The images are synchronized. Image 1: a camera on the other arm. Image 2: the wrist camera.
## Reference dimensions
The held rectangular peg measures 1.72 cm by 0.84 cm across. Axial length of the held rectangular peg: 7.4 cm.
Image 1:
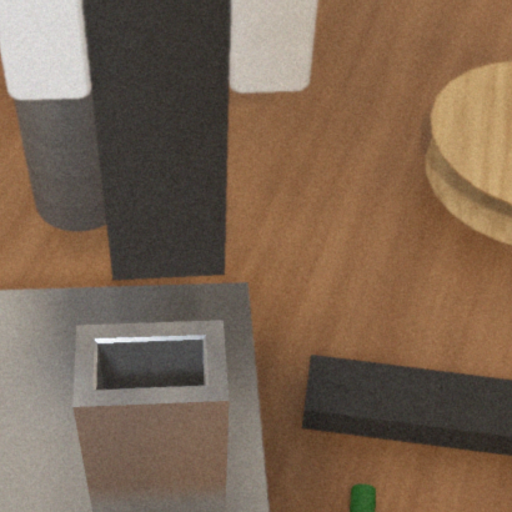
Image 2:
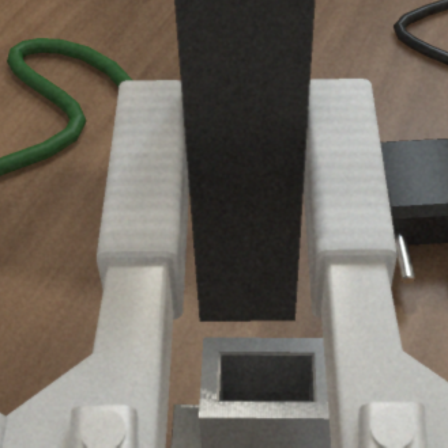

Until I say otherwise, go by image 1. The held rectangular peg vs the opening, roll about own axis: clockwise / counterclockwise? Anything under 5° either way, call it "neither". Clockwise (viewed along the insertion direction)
neither
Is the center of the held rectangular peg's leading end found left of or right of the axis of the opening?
Right
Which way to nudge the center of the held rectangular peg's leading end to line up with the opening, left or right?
Left
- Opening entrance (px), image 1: (150, 362)
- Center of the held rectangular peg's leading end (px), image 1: (167, 257)
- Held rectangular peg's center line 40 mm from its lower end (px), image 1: (158, 38)
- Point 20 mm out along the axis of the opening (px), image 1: (145, 288)
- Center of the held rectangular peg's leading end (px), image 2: (247, 301)
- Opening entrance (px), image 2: (266, 376)
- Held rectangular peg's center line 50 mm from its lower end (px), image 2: (245, 107)
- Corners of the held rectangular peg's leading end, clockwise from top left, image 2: (200, 282), (293, 281), (295, 320), (199, 321)
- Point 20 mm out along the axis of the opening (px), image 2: (267, 323)
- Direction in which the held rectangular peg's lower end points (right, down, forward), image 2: [0.00, 0.70, 0.72]
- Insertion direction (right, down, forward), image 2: [0.00, 0.70, 0.72]
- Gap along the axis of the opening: 27 mm
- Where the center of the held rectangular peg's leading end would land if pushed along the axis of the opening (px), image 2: (247, 375)
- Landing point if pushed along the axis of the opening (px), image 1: (172, 362)
